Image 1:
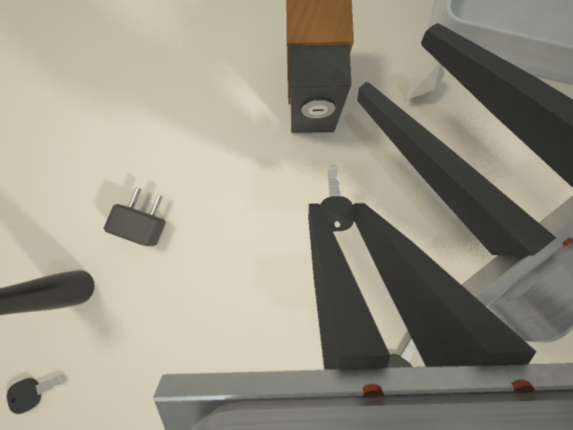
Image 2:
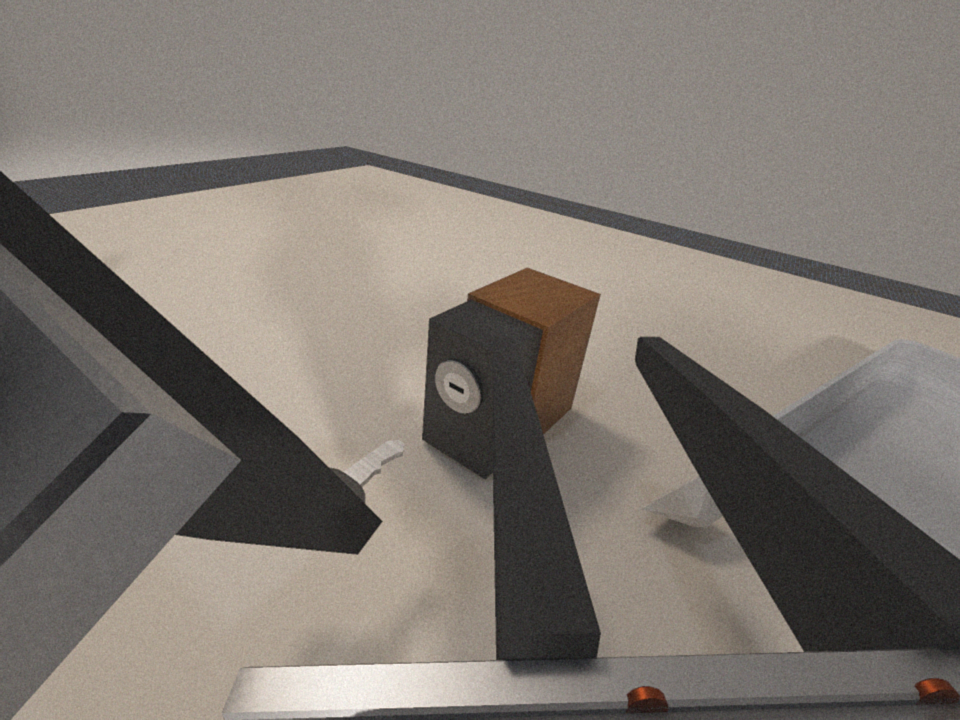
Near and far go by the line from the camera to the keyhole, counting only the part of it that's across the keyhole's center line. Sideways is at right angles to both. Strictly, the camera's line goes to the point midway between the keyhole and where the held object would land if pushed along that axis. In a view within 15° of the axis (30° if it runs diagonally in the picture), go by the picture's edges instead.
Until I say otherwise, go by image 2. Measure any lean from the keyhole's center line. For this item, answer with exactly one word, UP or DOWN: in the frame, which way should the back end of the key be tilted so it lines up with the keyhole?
UP

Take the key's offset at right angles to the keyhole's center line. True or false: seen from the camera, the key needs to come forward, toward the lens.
False

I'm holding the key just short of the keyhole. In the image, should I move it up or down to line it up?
up

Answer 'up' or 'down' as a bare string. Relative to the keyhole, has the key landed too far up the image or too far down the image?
down
